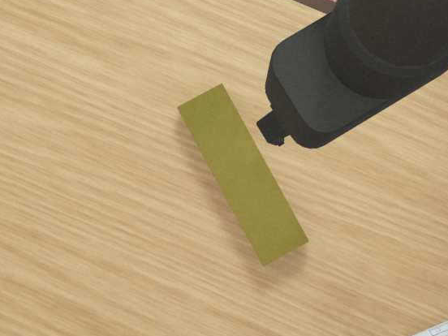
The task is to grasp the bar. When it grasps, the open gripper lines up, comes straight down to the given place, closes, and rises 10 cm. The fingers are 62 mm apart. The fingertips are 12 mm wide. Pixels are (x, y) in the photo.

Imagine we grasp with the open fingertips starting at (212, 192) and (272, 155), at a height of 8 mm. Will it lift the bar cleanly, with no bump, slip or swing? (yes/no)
yes
